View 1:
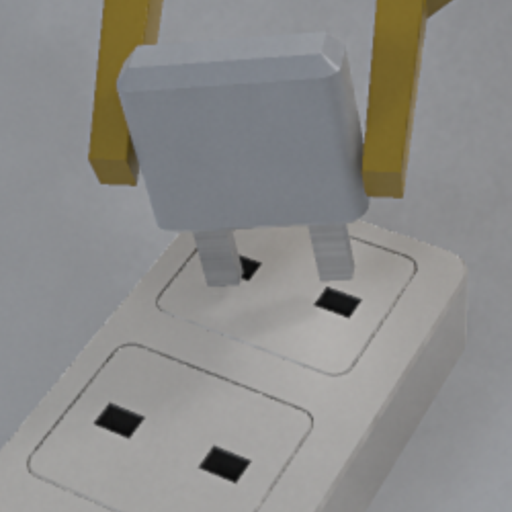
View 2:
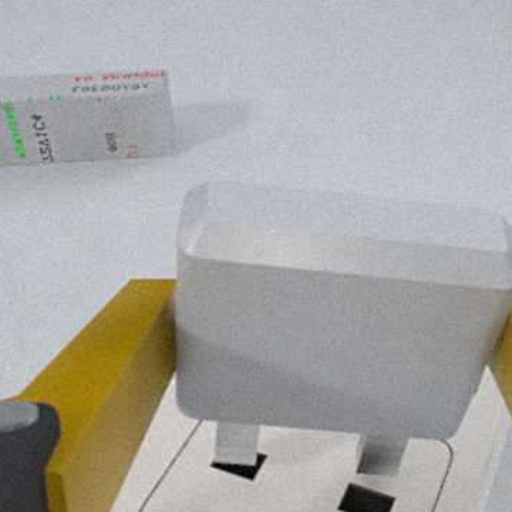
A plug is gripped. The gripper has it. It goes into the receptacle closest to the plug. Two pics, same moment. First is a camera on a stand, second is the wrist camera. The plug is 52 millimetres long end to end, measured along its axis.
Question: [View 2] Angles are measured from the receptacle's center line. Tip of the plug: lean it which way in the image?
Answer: Right
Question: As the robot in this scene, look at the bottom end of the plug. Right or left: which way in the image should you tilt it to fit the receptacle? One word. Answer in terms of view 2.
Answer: right
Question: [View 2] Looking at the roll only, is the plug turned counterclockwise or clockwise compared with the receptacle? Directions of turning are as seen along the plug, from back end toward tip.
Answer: Counterclockwise
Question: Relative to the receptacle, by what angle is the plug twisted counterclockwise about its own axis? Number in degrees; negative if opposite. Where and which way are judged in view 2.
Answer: 21.8
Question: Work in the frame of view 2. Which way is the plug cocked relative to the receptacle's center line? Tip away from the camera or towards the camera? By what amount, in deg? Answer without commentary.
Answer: Away, 6.9 deg
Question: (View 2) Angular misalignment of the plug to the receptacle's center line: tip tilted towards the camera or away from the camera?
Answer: Away
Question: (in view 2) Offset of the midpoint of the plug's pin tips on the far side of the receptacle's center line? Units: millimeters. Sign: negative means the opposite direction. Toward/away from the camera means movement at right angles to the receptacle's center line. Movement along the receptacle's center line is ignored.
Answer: 1.7
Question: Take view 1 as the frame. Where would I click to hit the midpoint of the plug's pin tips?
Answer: (281, 278)
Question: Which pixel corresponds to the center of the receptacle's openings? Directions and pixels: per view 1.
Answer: (287, 283)
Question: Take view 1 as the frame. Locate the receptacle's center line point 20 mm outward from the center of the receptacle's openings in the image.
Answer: (281, 210)
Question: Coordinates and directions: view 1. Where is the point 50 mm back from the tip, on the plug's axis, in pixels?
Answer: (229, 58)
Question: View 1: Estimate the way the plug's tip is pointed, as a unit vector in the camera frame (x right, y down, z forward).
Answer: [0.15, 0.79, 0.59]
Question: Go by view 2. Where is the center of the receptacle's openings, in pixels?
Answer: (301, 481)
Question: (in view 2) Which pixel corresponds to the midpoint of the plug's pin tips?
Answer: (305, 459)
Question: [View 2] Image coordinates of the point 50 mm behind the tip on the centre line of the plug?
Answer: (355, 226)
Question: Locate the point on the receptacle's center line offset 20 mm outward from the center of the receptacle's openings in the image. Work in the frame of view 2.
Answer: (297, 395)
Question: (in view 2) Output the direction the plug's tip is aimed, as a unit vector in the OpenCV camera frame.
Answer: [-0.14, 0.70, 0.70]
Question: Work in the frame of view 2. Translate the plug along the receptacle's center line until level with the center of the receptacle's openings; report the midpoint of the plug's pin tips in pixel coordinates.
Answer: (306, 473)
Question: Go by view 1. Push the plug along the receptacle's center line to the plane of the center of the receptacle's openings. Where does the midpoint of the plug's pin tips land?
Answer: (282, 290)
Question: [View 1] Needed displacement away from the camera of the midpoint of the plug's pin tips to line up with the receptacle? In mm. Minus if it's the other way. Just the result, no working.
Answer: 1.5
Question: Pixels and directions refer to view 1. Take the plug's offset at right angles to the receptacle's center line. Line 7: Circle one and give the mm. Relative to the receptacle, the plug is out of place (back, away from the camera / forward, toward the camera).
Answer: Forward, toward the camera, 1.5 mm
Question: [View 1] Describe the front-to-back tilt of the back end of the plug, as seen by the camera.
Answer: Leaning away from the camera
